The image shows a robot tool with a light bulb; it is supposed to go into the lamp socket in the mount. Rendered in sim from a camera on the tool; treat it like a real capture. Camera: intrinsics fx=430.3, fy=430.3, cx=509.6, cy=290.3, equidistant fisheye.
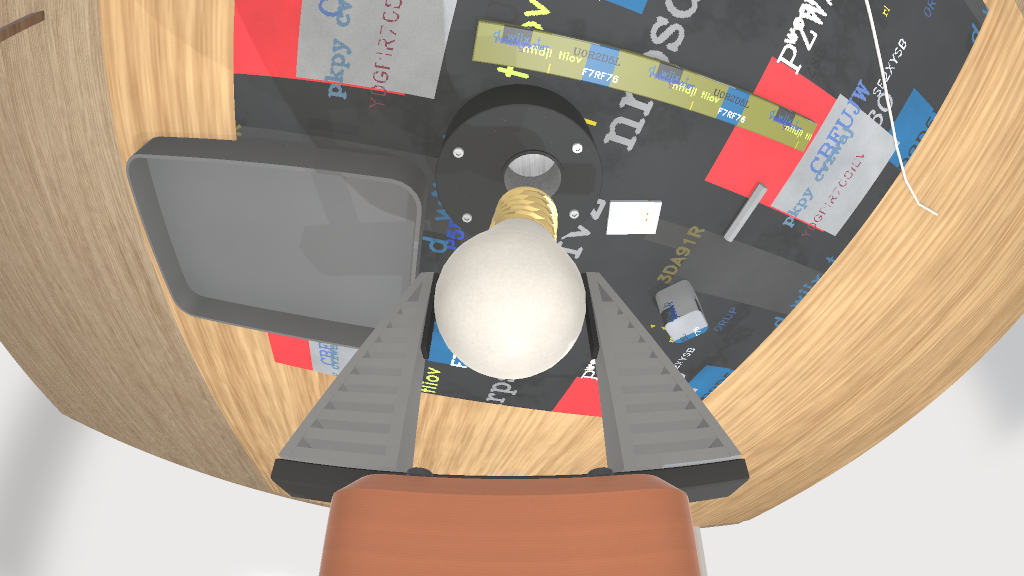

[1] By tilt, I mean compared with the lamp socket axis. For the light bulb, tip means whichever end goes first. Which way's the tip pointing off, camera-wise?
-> Away from the camera.

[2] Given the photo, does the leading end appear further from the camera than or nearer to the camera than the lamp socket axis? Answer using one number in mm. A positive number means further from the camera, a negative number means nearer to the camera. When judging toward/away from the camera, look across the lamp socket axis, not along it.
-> -3

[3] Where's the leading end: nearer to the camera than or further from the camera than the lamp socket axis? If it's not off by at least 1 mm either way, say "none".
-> Nearer

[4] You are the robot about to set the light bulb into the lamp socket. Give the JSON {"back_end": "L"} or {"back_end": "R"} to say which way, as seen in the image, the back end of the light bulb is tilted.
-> {"back_end": "L"}

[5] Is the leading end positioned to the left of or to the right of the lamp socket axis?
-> Left

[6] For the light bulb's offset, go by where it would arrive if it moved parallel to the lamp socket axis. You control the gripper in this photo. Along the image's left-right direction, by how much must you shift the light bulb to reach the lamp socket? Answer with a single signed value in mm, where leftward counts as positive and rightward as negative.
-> -4 mm
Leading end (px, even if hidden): (526, 212)
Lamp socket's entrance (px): (532, 179)
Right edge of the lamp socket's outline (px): (561, 177)
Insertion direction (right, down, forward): [0.00, -0.71, 0.71]
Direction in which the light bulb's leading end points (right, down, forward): [0.12, -0.65, 0.75]
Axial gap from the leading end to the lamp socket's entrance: 33 mm
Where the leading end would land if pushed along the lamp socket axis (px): (524, 173)
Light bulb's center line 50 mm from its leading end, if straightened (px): (531, 300)
